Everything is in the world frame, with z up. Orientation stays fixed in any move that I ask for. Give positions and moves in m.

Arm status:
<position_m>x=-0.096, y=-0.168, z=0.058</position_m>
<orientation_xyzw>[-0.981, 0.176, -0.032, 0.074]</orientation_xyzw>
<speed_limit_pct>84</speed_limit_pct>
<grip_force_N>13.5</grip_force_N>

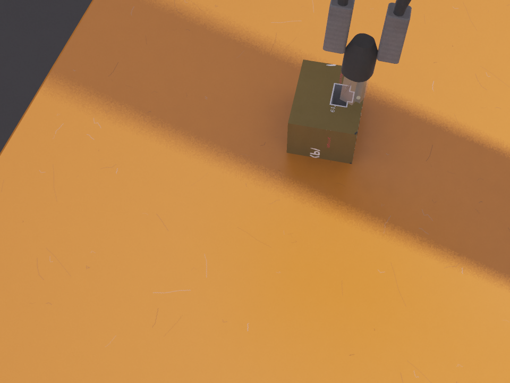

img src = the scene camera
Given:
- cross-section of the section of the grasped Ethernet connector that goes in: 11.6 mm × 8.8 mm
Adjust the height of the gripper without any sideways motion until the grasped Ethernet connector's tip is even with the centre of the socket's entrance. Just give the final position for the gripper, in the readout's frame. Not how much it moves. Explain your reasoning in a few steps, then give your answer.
Now at x=-0.096, y=-0.168, z=0.058
Move by x=0.000, y=0.000, z=-0.008
x: -0.096 + 0.000 = -0.096
y: -0.168 + 0.000 = -0.168
z: 0.058 - 0.008 = 0.050
Answer: x=-0.096, y=-0.168, z=0.050
